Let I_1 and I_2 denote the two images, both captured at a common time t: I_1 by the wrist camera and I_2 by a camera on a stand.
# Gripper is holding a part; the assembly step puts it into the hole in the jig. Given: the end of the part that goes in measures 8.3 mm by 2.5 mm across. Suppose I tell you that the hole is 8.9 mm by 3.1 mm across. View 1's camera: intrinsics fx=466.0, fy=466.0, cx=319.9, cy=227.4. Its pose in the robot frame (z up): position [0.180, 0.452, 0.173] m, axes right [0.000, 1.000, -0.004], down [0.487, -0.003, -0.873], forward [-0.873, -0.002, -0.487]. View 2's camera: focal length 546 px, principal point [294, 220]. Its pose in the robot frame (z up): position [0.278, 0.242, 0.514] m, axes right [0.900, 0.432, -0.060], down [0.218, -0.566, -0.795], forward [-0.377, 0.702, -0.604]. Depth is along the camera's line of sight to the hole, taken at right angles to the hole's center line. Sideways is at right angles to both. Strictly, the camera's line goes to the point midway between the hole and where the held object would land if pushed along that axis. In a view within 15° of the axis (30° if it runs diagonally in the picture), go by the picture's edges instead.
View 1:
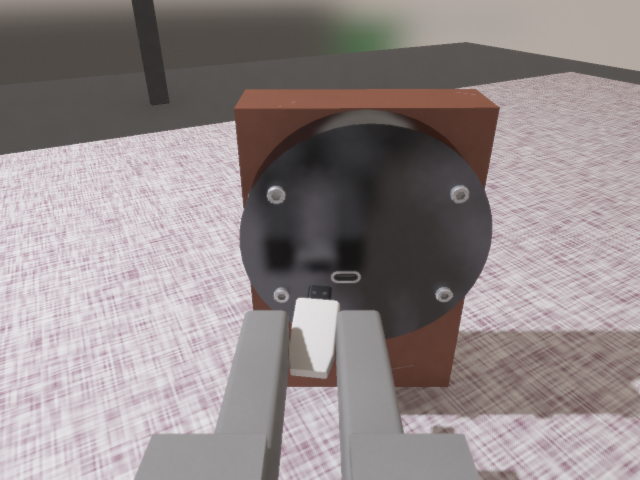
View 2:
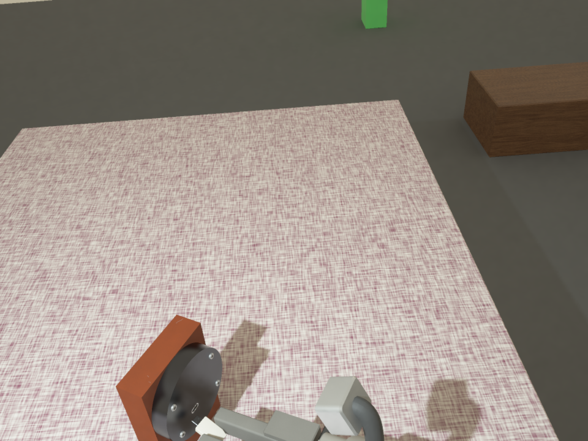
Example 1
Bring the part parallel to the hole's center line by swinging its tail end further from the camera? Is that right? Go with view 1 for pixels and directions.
no

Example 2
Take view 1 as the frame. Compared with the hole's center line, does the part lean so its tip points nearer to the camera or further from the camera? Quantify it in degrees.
nearer, 17°

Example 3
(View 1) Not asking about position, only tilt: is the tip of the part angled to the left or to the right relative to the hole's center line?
right

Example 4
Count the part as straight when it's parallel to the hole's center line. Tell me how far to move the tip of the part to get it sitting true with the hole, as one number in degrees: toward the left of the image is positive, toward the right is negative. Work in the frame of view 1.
7°

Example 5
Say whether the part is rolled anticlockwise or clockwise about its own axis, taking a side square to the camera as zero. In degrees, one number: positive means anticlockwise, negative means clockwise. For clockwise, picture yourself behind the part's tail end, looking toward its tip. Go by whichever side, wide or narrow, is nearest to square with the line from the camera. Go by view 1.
6

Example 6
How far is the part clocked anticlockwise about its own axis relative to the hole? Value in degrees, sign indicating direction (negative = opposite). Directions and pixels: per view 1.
0
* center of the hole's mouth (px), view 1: [345, 277]
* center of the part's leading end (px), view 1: [320, 287]
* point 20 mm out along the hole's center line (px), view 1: [348, 312]
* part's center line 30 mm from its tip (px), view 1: [309, 365]
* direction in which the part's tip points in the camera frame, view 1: [0.11, -0.72, 0.68]
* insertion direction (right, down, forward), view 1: [0.00, -0.49, 0.87]
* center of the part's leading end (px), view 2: [194, 418]
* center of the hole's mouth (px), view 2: [194, 408]
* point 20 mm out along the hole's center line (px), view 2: [213, 415]
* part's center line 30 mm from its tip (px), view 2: [220, 438]
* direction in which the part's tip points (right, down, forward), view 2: [-0.82, -0.51, 0.26]
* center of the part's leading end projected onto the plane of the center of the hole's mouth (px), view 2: [189, 416]
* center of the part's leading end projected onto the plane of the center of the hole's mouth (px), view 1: [320, 278]
